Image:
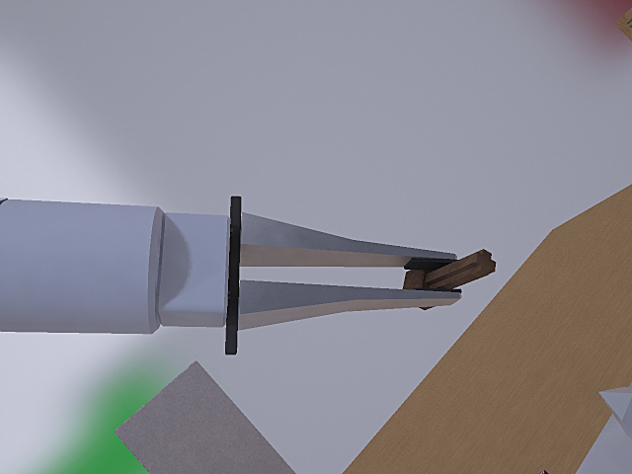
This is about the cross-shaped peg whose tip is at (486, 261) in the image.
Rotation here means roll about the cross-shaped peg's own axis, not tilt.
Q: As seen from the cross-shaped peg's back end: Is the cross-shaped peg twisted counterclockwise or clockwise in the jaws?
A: counterclockwise
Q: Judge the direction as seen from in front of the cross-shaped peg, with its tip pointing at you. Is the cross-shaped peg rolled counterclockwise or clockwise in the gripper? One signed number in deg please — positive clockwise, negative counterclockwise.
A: 17
